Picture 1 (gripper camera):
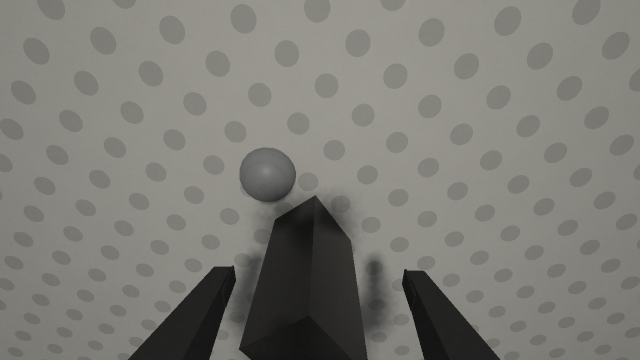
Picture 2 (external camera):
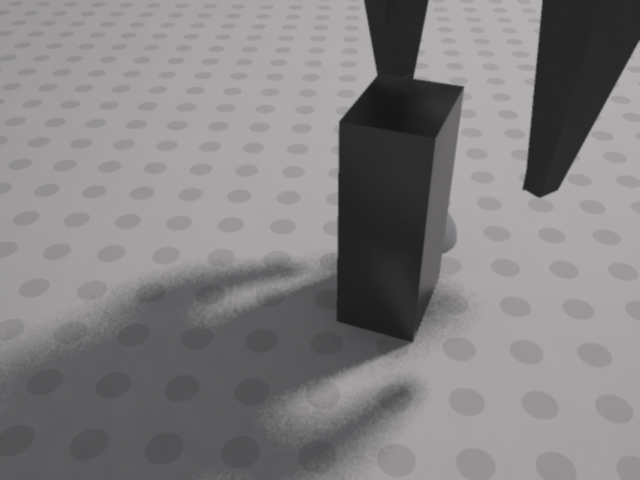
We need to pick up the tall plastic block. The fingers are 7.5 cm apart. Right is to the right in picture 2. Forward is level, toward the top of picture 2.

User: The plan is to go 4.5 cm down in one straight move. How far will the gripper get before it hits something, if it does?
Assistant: All the way
